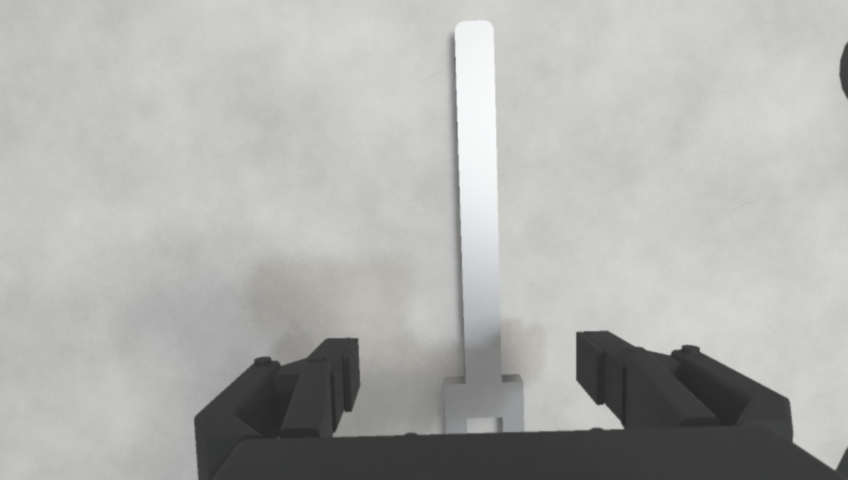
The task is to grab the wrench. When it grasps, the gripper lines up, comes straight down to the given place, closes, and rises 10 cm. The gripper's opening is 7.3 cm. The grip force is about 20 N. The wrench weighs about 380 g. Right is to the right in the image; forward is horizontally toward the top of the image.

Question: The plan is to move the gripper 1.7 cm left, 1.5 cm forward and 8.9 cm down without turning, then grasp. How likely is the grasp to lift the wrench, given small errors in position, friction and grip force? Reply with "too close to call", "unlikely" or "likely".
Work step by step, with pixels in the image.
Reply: Open fingertips: (347, 274) and (489, 270)
Their height above the table: 0.2 cm
Way in: a finger hits the wrench at (495, 289).
Answer: unlikely
